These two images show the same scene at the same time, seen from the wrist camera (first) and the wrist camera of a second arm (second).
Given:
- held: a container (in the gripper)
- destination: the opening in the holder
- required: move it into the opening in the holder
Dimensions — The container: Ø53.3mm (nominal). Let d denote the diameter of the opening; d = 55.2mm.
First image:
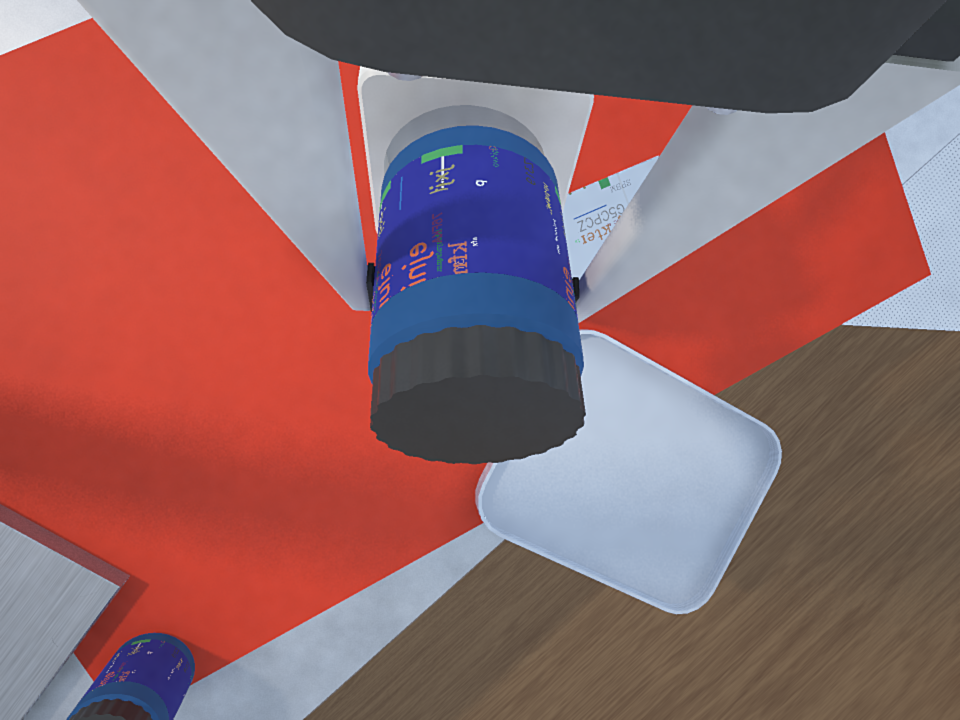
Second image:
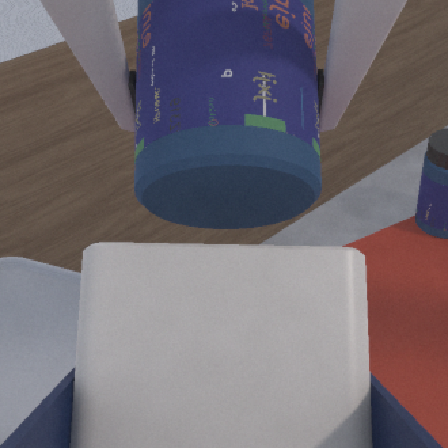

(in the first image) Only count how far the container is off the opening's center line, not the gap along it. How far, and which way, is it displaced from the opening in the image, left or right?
1 mm right
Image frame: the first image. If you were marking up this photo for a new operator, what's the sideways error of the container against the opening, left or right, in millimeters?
Right, 1 mm
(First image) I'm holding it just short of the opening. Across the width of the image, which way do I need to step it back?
To the left.
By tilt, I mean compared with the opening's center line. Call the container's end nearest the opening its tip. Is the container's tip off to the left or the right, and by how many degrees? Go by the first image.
The left, 2°
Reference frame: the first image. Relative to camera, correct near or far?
Far
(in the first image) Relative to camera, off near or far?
Near
